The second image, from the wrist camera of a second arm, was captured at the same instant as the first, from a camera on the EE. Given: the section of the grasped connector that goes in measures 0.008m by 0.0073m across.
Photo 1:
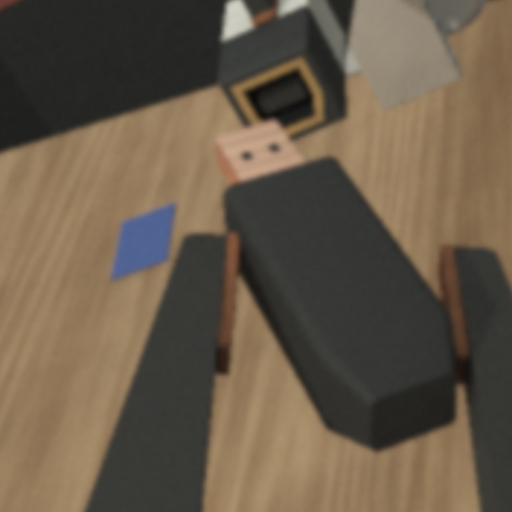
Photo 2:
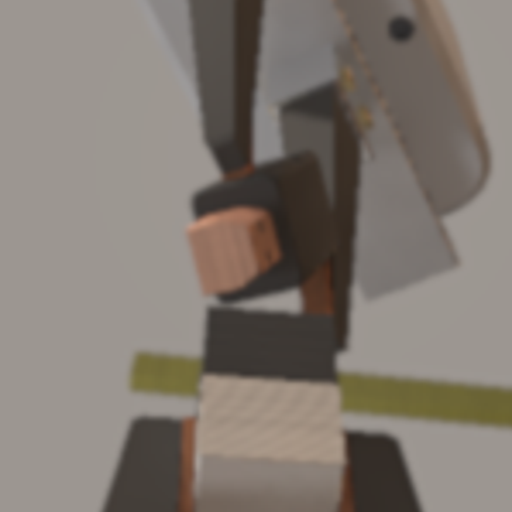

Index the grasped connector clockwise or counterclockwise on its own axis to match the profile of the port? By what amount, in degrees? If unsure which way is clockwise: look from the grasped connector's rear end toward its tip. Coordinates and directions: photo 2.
counterclockwise, 22°

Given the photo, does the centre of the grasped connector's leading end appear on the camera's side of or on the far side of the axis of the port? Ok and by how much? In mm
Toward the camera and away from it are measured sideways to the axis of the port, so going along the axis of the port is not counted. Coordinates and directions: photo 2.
camera's side, 2.7 mm

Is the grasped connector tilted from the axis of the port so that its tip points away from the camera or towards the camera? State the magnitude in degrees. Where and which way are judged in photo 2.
towards, 20°

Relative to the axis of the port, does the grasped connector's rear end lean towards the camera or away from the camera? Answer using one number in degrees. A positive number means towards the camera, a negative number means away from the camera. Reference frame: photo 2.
-20

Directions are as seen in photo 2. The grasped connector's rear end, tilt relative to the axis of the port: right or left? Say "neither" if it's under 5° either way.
right
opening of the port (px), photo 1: (282, 101)
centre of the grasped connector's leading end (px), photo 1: (246, 150)
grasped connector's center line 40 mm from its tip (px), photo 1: (381, 361)
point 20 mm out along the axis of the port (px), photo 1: (279, 181)
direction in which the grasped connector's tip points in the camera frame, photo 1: [-0.41, -0.46, 0.78]
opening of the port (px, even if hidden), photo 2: (263, 363)
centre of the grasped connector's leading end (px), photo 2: (224, 256)
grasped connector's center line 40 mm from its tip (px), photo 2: (288, 210)
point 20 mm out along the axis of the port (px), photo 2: (263, 268)
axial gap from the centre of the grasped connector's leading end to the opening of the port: 17.9 mm
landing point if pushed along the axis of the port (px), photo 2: (220, 341)
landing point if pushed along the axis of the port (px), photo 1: (252, 81)
